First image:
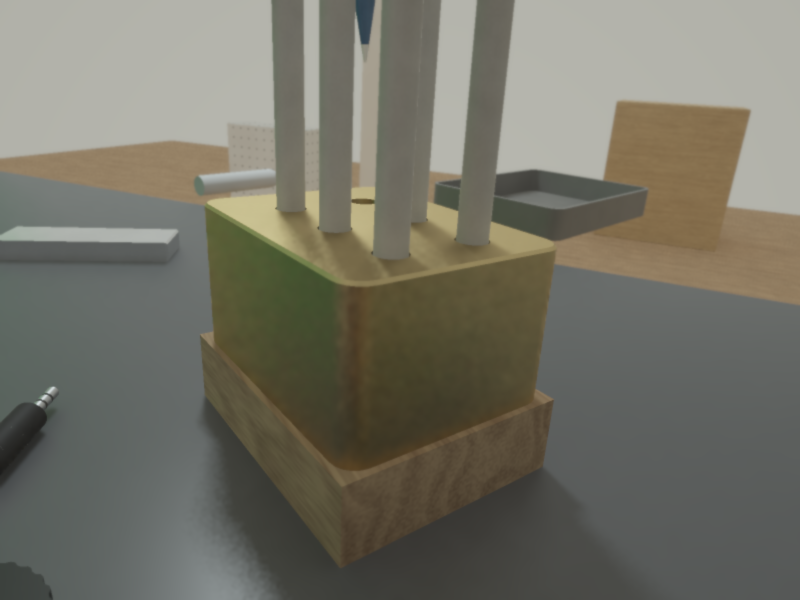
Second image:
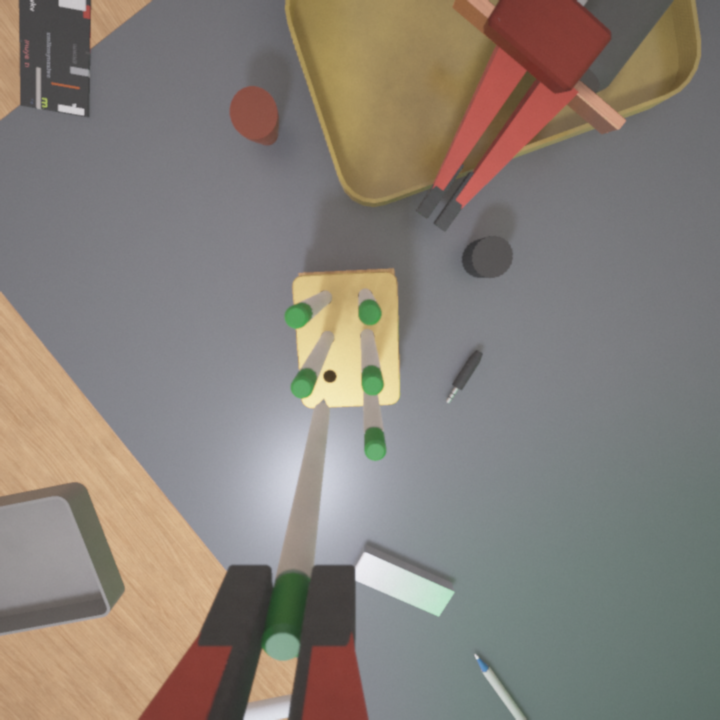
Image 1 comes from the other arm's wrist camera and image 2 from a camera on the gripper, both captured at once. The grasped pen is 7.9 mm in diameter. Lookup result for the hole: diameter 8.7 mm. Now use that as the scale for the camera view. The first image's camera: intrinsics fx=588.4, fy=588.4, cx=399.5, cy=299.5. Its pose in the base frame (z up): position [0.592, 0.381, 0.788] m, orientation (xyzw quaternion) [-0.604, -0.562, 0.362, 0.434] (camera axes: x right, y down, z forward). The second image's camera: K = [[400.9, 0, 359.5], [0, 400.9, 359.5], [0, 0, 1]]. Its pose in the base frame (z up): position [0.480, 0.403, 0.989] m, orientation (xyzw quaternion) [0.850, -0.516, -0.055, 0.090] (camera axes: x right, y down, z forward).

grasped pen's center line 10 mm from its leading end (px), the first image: (364, 22)
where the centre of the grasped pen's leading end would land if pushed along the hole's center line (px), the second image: (329, 379)
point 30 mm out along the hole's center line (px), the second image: (325, 390)
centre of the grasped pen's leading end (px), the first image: (365, 62)
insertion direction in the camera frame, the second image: [0.00, -0.21, 0.98]
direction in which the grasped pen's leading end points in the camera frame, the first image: [-0.02, 0.93, 0.38]
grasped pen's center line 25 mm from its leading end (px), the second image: (321, 415)
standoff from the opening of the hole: 38.7 mm
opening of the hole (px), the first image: (363, 201)

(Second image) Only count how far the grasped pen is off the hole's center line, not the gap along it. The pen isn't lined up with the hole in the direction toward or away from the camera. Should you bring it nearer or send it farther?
Nearer

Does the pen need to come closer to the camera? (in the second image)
Yes.
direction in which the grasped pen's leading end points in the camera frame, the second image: [-0.04, -0.21, 0.98]
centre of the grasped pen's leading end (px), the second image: (323, 398)
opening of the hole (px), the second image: (329, 376)
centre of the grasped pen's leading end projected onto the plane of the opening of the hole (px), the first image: (361, 200)

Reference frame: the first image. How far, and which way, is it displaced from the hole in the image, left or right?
0.7 mm left

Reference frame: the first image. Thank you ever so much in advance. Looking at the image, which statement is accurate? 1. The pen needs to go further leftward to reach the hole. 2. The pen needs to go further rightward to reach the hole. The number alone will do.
2
